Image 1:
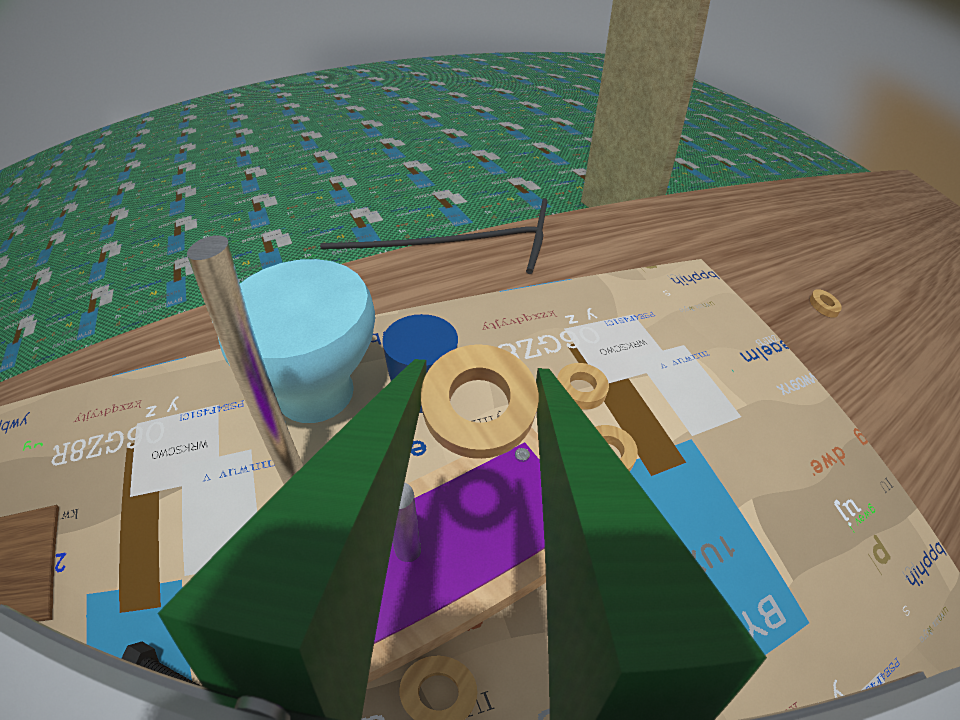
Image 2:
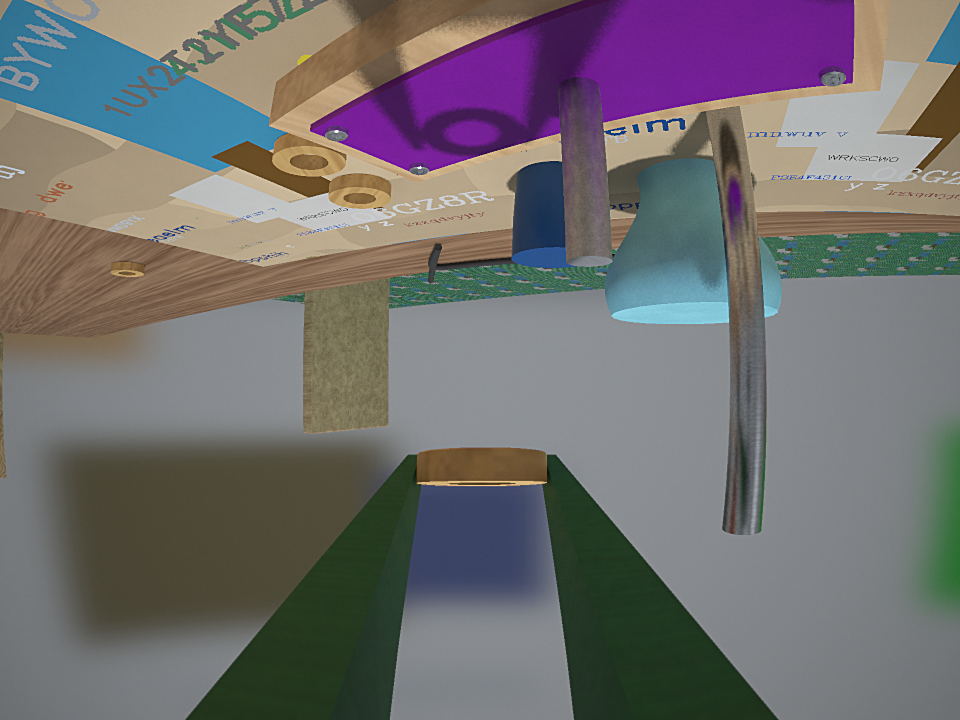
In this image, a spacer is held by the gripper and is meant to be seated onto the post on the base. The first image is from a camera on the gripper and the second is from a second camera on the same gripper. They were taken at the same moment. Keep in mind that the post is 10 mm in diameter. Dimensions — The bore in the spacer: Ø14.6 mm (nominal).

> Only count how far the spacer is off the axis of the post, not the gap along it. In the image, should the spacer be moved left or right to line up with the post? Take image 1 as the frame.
Left
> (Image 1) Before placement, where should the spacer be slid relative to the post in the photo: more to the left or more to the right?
It should be slid more to the left.
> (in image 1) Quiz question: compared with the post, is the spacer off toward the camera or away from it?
Away from it
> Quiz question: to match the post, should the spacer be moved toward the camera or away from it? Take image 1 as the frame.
Toward it
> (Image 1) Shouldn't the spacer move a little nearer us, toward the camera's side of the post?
Yes
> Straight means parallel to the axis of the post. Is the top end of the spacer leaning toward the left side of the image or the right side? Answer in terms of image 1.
Left side
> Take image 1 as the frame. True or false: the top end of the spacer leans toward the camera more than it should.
True
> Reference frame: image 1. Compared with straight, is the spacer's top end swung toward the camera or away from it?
The top end is swung toward the camera.
